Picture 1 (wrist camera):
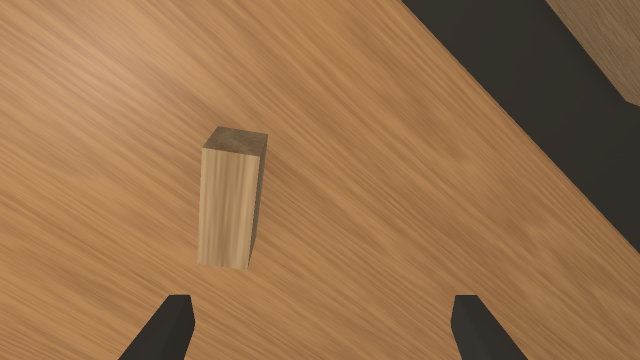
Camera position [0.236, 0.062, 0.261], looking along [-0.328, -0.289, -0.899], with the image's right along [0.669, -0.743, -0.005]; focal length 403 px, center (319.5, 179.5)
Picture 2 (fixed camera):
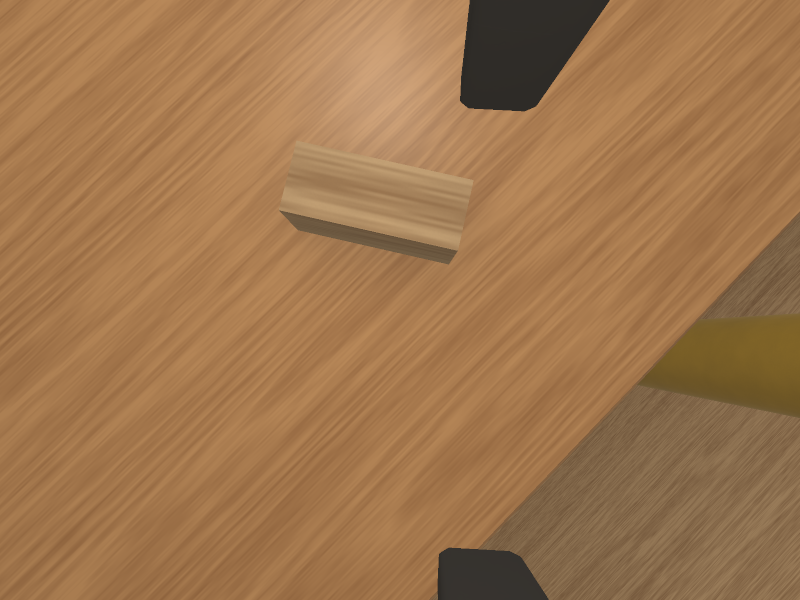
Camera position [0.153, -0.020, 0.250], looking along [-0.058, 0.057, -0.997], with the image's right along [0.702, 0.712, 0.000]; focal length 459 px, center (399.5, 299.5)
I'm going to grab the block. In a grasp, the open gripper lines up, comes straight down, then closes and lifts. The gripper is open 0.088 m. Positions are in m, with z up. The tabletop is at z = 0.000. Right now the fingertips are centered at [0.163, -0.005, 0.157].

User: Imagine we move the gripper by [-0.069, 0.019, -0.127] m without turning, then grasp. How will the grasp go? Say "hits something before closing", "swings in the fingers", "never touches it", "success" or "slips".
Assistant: success

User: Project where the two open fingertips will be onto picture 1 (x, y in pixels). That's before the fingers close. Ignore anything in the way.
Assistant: [166, 214] and [298, 214]

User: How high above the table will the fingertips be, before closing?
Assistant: 0.030 m

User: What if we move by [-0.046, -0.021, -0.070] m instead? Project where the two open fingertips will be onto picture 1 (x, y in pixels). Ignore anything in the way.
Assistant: [213, 282] and [374, 282]

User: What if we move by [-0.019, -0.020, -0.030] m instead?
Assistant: [226, 305] and [428, 305]

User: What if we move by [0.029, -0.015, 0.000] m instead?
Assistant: [281, 281] and [552, 281]

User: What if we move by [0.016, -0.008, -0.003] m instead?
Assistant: [242, 288] and [502, 288]

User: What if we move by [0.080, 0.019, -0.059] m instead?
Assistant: [311, 60] and [537, 60]

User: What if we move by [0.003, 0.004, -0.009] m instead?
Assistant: [195, 279] and [444, 279]

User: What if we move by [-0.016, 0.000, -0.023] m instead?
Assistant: [186, 291] and [404, 291]

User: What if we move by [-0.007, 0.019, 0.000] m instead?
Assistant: [133, 292] and [398, 292]
